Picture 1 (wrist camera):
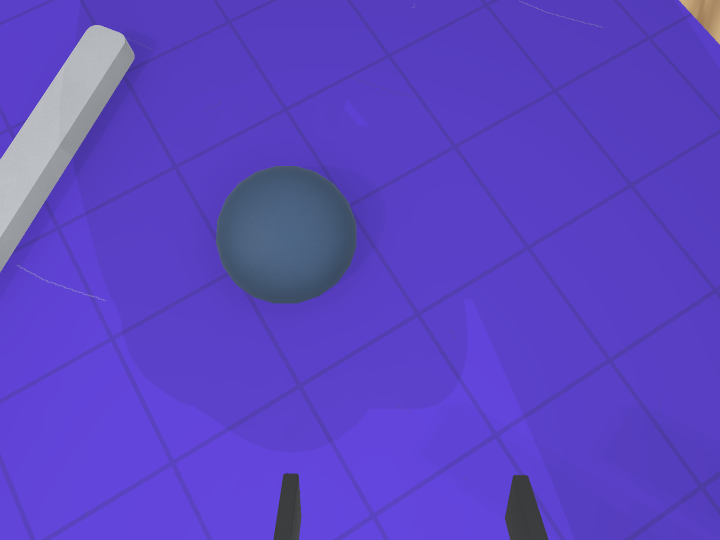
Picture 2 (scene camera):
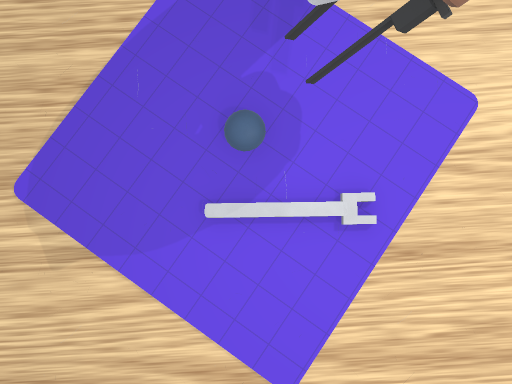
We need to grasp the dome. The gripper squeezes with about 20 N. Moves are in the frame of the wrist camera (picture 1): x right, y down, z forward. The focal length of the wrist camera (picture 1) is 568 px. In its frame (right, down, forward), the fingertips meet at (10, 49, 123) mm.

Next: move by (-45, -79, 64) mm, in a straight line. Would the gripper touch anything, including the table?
Yes

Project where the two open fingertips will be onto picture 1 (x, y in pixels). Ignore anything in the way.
(184, 178) and (321, 179)

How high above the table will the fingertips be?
-3 mm

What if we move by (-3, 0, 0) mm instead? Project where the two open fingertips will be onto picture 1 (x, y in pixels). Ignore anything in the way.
(284, 493) and (492, 494)

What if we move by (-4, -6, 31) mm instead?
(297, 427) and (462, 428)

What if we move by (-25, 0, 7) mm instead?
(196, 481) and (393, 483)

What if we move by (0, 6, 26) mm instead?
(310, 475) and (482, 477)
